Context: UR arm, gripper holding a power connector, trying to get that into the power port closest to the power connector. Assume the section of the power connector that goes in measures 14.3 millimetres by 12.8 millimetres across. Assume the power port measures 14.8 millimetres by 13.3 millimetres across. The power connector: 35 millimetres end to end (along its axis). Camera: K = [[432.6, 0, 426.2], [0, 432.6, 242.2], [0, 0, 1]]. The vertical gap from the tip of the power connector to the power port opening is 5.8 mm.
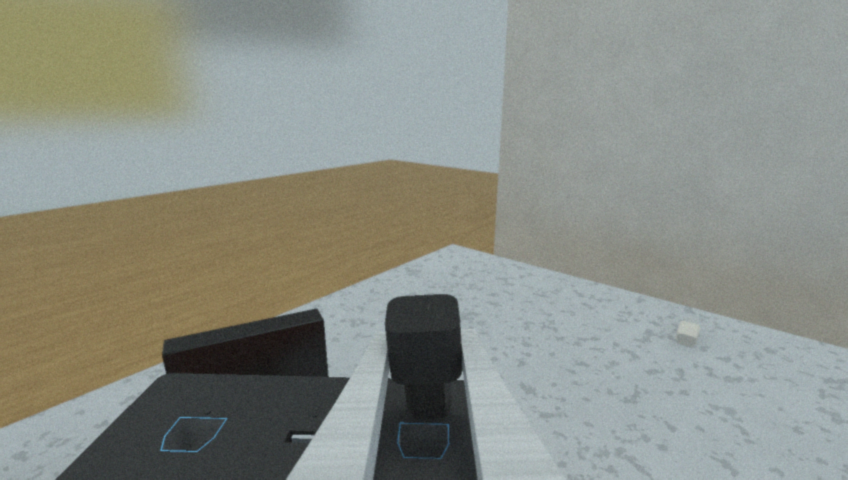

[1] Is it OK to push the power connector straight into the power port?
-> Not yet. Swing the power connector's tail end 4 degrees to the right and 8 degrees further from the camera, pivoting on its lower end. Twist it 2 degrees clockwise, as seen from its tail end. Move the power connector 2 mm to the left and 10 mm nearer to the camera. Then guide it straight in.

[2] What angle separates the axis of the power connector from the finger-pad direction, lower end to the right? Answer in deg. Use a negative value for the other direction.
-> 1
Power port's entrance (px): x=423, y=440
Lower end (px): x=429, y=402
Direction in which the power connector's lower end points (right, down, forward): [0.06, 0.89, 0.45]
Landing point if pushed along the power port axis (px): x=429, y=417
